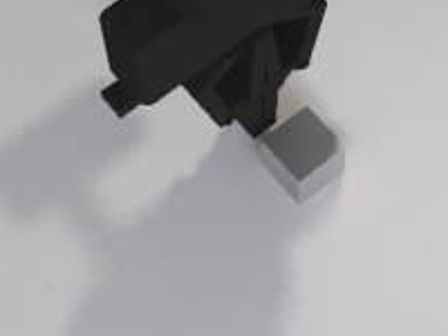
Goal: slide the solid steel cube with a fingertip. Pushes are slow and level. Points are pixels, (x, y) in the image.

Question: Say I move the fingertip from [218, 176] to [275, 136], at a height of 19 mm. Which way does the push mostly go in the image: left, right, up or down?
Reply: right

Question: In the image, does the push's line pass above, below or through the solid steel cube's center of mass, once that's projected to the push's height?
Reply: Above it

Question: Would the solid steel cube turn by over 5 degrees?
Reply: Yes.
